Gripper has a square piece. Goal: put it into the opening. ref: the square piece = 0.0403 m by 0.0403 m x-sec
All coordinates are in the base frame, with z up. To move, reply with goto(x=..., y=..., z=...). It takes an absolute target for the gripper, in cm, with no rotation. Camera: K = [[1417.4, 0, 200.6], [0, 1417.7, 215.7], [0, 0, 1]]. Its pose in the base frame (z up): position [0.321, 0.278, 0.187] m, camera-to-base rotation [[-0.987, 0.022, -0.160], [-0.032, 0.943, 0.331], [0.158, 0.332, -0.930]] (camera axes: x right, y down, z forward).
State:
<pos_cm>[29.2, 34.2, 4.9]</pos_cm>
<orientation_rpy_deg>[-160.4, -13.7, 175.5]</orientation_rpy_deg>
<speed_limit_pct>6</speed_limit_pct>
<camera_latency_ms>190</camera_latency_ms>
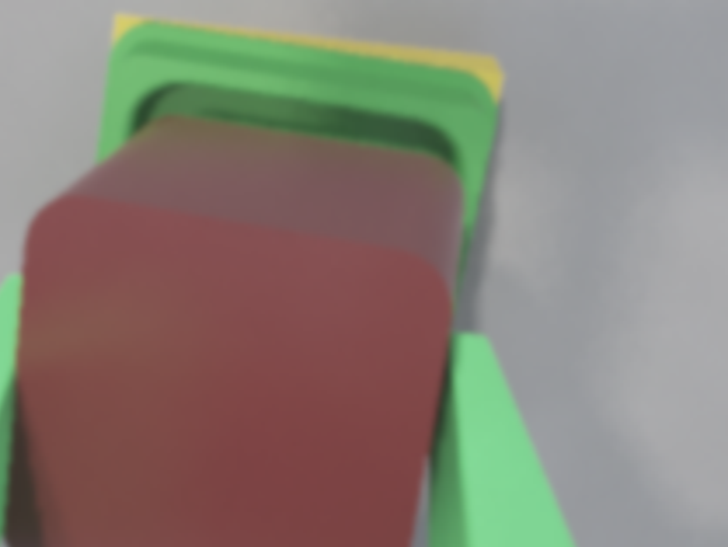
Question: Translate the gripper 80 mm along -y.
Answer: goto(x=29.2, y=26.2, z=4.9)

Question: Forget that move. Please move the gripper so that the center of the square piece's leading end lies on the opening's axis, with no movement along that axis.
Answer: goto(x=29.3, y=34.2, z=4.9)
